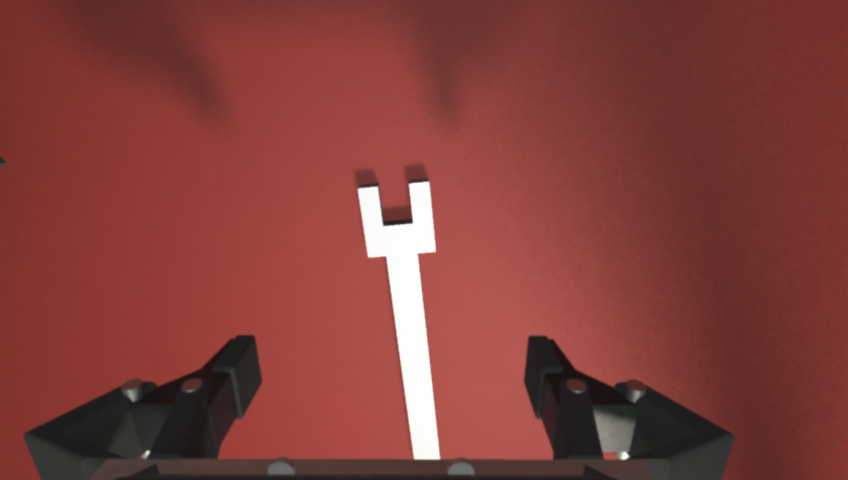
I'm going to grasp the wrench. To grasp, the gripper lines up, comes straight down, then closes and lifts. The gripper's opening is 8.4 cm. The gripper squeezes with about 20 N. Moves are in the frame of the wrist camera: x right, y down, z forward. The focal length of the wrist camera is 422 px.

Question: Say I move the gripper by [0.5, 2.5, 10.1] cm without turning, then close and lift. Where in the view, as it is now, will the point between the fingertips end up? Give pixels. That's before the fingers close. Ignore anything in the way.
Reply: [414, 352]

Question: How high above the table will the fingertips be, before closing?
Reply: 0.2 cm

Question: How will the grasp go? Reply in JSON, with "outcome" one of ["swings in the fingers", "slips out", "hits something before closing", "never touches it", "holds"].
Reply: {"outcome": "holds"}
